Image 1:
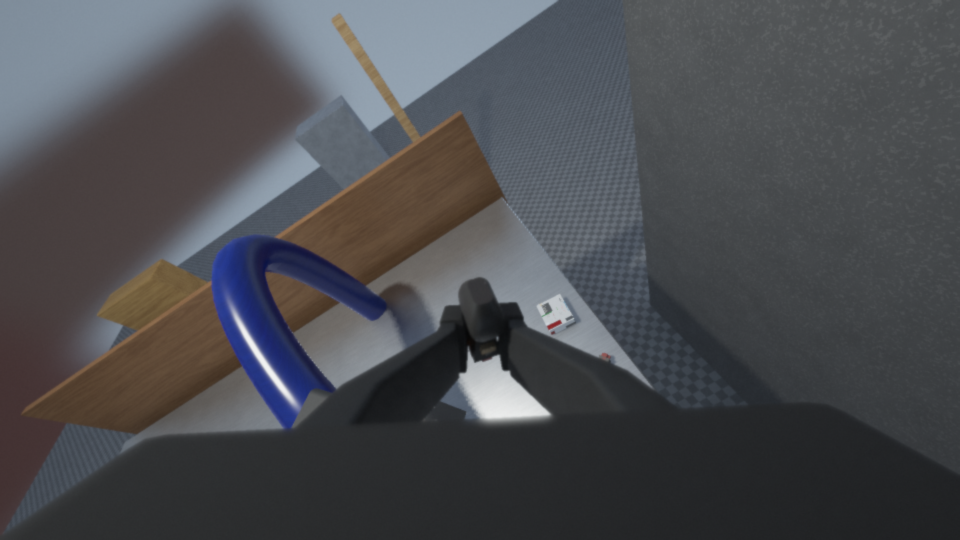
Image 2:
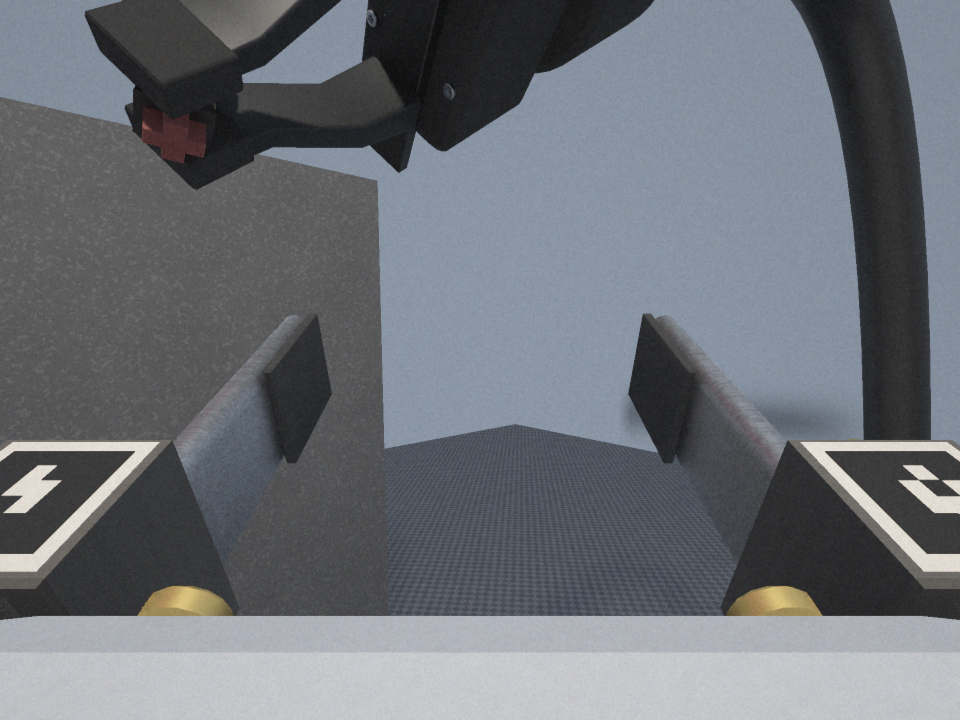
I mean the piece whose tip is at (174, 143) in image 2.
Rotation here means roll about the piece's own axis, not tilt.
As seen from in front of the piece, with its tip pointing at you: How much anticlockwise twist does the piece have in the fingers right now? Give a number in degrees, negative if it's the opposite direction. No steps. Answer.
-16
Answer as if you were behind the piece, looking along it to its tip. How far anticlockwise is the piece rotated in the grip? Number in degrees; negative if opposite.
16
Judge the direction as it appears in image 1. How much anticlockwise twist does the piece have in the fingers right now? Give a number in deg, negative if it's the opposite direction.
16
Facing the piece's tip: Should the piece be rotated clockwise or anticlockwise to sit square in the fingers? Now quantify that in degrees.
Anticlockwise, 16°
